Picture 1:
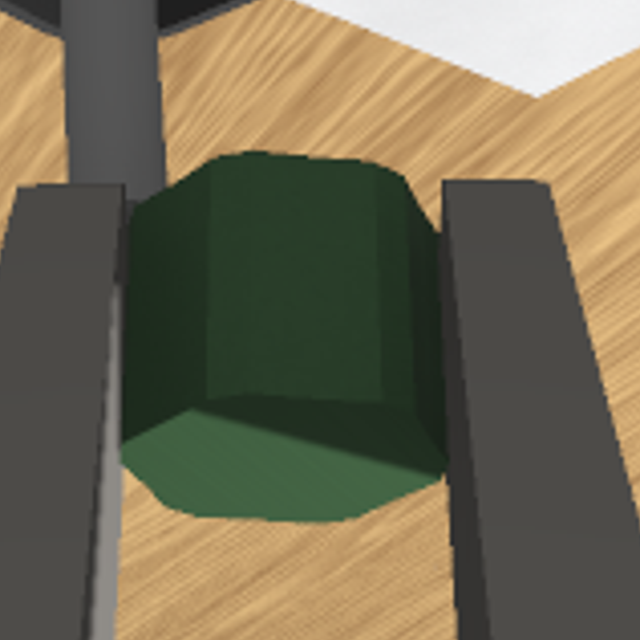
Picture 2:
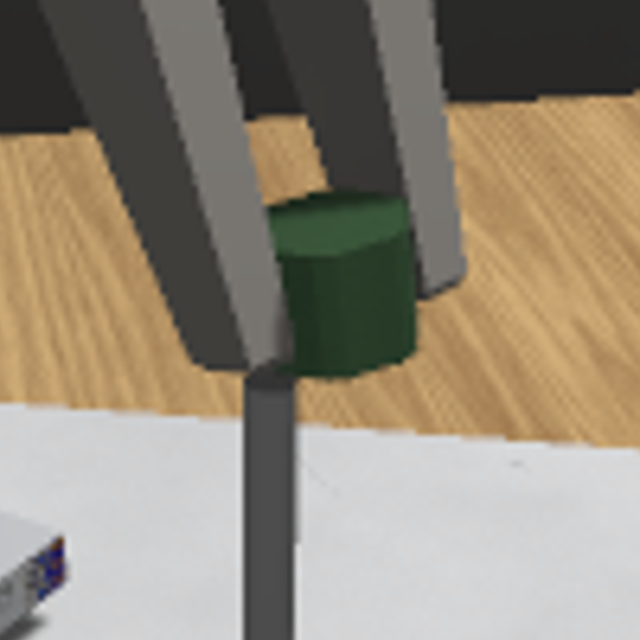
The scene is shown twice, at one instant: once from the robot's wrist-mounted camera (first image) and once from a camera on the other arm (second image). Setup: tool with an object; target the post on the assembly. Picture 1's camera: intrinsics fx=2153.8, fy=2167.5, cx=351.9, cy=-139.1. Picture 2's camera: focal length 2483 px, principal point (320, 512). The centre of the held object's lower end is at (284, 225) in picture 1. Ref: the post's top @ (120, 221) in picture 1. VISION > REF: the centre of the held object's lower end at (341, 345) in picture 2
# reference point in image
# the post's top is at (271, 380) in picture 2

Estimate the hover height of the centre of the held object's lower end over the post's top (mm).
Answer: 1.2 mm
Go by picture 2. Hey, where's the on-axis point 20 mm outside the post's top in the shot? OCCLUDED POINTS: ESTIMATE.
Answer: (273, 201)
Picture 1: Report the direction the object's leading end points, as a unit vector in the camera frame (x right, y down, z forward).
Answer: [-0.02, -0.79, 0.62]
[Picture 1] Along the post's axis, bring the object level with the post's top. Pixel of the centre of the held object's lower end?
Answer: (282, 205)
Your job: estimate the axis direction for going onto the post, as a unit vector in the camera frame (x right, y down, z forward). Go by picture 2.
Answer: [-0.02, 0.86, 0.51]
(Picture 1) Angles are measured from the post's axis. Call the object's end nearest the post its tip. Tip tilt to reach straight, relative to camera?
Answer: 6° toward the camera.
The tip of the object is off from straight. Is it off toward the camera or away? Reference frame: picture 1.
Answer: away
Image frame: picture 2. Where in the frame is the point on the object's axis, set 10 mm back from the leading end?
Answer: (330, 257)
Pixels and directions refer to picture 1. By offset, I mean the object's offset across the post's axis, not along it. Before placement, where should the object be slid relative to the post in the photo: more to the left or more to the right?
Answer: It should be slid more to the left.
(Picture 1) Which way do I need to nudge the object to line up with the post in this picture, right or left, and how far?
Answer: Left, 9.3 mm
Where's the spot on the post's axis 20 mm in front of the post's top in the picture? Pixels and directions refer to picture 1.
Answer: (140, 580)
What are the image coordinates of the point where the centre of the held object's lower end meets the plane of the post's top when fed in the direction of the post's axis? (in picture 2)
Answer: (340, 355)
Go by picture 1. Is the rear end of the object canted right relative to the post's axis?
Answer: no
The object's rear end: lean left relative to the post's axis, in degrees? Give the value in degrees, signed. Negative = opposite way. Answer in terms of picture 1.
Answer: 5
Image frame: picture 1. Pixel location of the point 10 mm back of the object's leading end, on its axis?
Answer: (284, 390)
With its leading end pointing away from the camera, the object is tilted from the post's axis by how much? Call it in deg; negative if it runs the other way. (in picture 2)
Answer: -1
